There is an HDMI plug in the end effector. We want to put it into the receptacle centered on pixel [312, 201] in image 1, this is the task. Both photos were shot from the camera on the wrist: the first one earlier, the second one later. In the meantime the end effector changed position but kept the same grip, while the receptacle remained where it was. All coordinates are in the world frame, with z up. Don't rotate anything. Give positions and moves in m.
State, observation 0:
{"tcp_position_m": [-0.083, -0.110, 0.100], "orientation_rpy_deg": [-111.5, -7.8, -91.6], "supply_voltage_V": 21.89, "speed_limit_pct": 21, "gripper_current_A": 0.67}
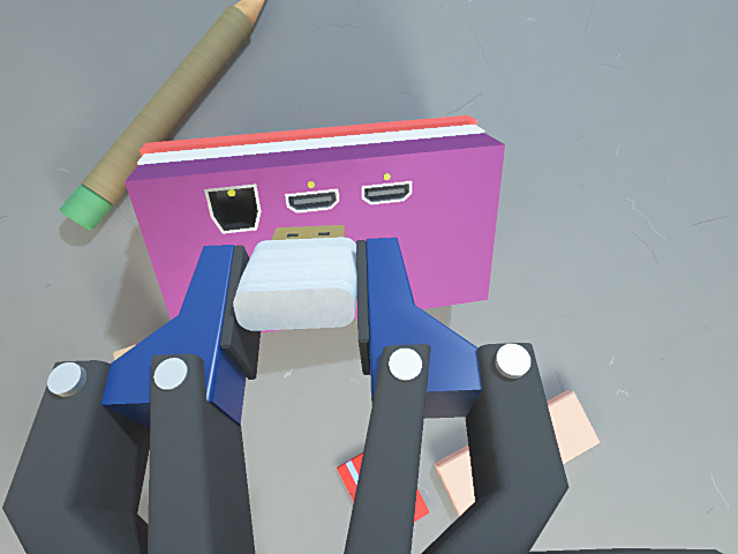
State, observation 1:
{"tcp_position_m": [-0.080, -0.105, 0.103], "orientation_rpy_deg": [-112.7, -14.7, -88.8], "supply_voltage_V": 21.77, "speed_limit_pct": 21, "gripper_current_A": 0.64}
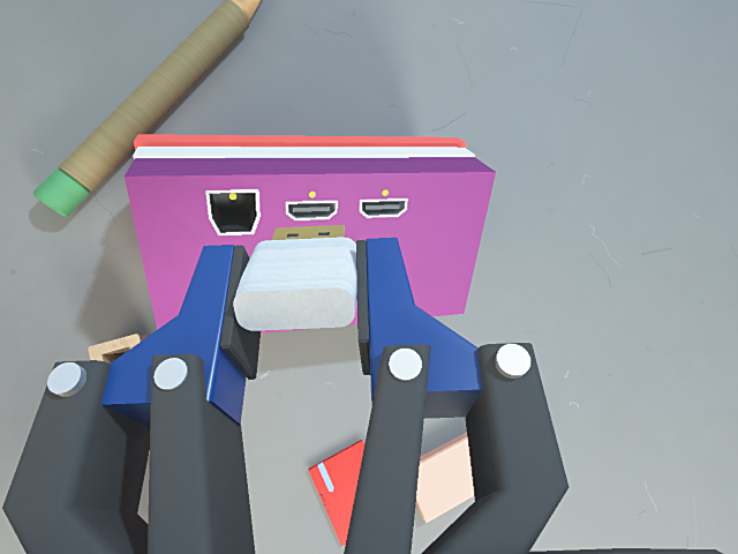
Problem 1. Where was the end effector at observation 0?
[-0.083, -0.110, 0.100]
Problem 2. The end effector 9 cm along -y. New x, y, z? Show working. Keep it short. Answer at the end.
Now at [-0.080, -0.105, 0.103]
Move by [0.000, -0.090, 0.000]
x: -0.080 + 0.000 = -0.080
y: -0.105 - 0.090 = -0.195
z: 0.103 + 0.000 = 0.103
Answer: [-0.080, -0.195, 0.103]
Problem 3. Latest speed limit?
21%
